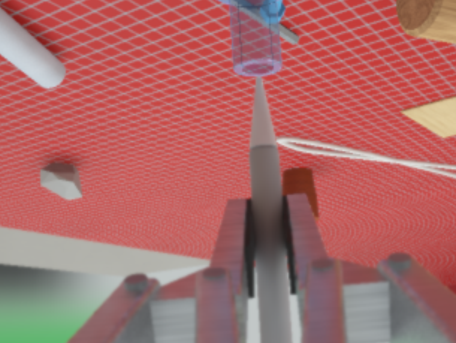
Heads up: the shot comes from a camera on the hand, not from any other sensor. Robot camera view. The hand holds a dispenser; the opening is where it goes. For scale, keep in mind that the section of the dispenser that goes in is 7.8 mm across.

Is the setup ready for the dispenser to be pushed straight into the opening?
Yes. It's lined up and straight, so slide it straight in.

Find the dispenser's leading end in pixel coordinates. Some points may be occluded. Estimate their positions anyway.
[258, 78]

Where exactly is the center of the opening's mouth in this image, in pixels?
[257, 68]

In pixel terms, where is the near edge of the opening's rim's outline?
[257, 63]

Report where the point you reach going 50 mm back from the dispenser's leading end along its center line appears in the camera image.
[270, 258]

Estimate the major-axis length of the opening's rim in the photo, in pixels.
31 px

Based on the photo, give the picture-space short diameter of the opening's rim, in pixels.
11 px

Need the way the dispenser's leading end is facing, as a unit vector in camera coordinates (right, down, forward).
[-0.07, -0.97, 0.22]

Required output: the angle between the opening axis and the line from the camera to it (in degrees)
70 degrees

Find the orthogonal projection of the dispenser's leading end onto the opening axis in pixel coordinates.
[258, 78]

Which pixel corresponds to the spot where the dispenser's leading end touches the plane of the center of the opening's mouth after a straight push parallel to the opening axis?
[258, 69]
